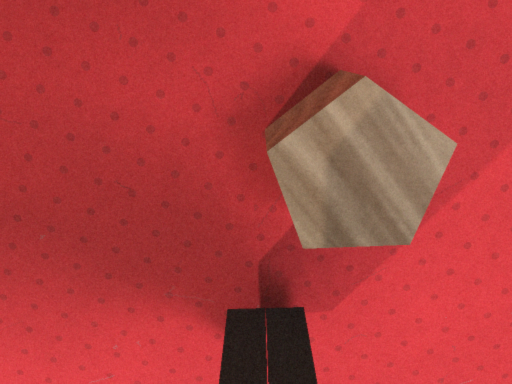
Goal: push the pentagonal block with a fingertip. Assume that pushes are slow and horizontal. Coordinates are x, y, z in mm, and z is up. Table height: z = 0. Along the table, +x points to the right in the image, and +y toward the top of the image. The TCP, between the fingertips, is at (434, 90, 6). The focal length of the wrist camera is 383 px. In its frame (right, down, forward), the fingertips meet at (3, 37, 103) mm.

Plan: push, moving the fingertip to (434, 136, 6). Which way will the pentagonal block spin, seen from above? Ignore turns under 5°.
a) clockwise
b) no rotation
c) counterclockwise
a
